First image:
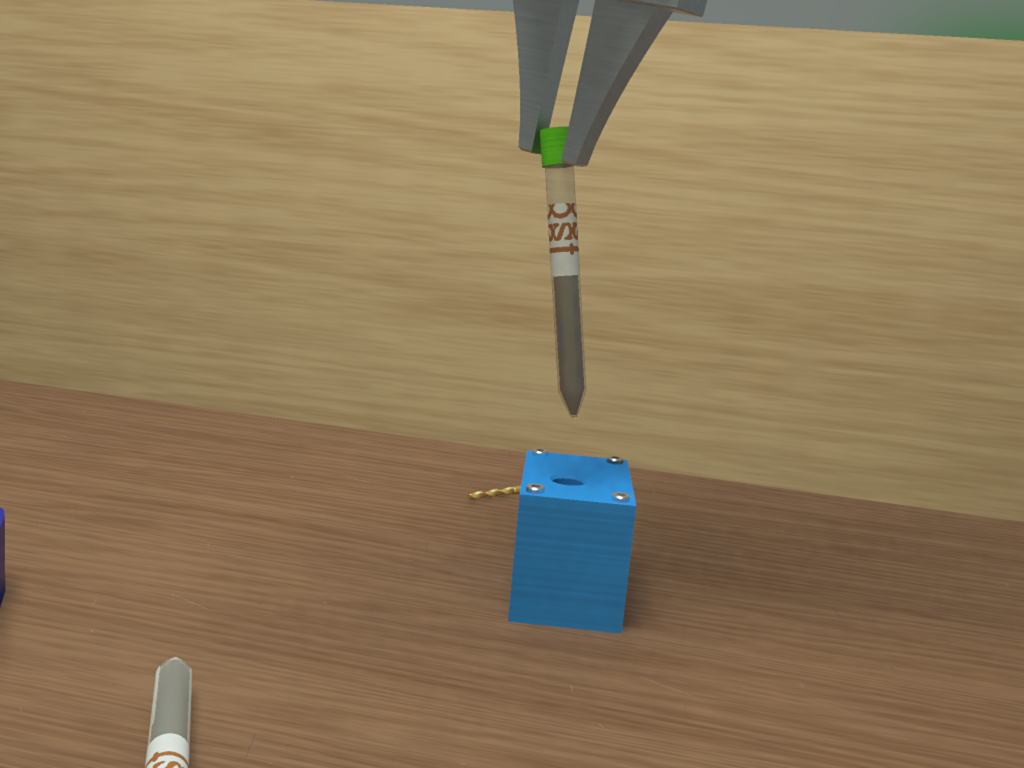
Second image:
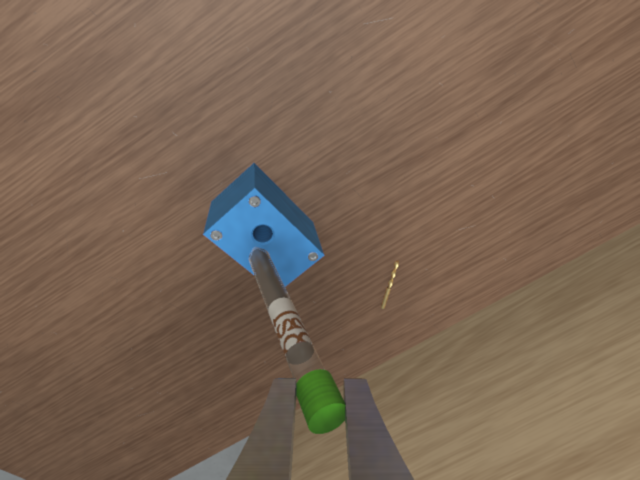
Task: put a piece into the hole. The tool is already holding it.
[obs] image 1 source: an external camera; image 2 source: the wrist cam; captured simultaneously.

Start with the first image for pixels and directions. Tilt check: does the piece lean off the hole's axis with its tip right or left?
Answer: Right
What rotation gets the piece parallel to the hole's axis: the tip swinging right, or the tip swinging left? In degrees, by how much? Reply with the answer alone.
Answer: 9° left
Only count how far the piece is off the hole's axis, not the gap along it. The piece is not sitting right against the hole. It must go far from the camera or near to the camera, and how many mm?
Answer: Far from the camera, by 7.4 mm.
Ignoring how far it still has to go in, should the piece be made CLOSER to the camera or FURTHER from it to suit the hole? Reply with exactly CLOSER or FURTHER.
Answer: FURTHER
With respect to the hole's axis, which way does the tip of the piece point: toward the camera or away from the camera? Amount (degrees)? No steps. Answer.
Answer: 7° toward
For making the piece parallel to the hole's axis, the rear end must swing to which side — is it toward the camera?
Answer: Yes
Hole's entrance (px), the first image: (568, 480)
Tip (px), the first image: (573, 416)
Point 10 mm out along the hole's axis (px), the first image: (570, 455)
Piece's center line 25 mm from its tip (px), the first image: (569, 350)
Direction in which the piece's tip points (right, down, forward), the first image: [0.06, 1.00, 0.07]
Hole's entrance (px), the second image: (262, 234)
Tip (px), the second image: (255, 248)
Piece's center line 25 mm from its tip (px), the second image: (265, 273)
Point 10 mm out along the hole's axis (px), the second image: (263, 242)
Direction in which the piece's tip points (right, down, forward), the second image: [-0.35, -0.45, 0.82]
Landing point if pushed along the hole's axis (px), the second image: (254, 226)
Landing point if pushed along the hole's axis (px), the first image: (566, 485)
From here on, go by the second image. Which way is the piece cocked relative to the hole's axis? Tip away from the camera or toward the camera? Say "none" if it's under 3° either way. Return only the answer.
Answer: none
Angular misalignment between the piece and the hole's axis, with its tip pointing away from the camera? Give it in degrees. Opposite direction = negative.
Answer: 1
